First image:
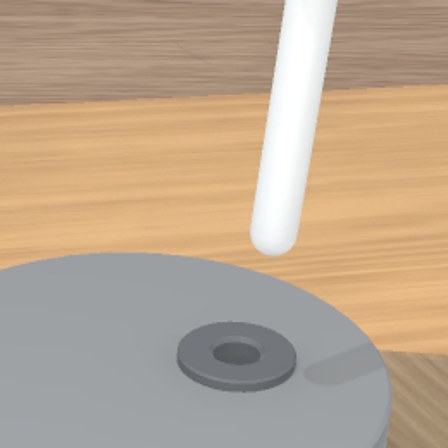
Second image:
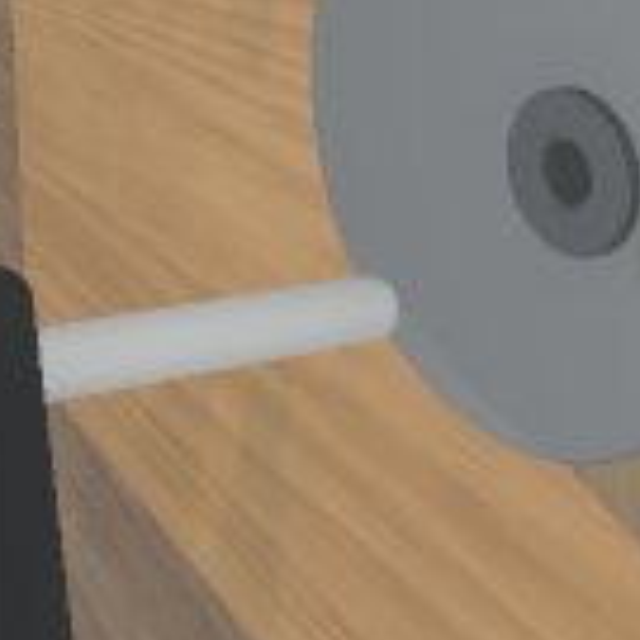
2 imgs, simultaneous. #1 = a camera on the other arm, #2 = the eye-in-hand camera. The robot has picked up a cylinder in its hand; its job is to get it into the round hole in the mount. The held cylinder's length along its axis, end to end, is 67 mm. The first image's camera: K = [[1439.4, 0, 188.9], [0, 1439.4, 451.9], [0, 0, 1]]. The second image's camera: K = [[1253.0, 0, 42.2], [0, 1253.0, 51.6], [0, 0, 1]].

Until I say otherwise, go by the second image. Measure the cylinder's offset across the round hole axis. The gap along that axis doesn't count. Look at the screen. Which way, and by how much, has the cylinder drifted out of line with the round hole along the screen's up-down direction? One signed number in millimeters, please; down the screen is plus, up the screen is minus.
+11.4 mm
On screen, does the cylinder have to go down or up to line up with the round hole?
Up
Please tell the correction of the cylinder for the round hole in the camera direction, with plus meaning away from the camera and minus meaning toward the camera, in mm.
-4.7 mm
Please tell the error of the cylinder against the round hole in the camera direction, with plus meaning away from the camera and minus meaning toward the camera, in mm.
+4.7 mm
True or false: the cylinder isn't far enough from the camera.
False
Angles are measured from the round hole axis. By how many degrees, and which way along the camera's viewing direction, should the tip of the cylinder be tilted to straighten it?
7° toward the camera
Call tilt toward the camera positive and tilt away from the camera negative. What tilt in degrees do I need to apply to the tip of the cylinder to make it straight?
+7°
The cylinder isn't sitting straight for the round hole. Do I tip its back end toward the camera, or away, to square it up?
Away
